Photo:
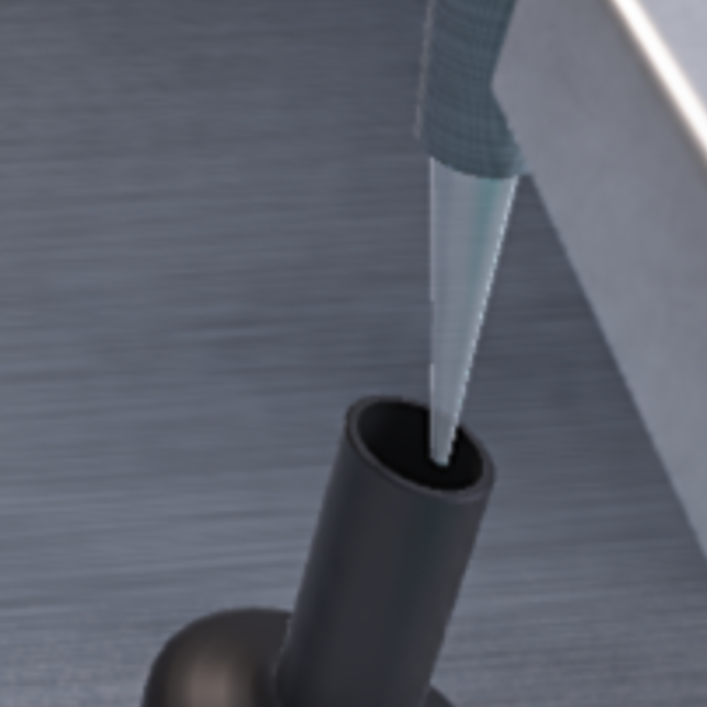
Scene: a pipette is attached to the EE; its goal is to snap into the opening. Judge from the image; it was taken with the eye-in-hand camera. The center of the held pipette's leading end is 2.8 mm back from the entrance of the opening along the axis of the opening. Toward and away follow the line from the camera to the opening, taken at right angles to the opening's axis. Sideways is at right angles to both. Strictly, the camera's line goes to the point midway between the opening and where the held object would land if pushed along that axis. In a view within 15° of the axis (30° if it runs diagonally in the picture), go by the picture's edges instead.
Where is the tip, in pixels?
(438, 458)

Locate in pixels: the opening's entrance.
(419, 444)

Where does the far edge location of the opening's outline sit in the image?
(429, 409)

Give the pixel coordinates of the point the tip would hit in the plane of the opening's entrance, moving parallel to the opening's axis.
(433, 476)

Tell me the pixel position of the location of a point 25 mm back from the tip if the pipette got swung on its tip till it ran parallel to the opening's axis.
(491, 284)

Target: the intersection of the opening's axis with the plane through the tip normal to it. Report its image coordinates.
(424, 426)

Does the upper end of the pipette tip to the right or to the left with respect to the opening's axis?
left

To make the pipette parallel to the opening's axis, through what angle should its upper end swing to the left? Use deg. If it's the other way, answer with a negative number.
-6.0

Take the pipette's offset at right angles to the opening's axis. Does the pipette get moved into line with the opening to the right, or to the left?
left

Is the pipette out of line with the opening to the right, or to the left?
right

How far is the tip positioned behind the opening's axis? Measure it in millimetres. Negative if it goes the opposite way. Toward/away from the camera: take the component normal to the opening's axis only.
-4.0

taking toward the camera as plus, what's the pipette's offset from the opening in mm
+4.0 mm
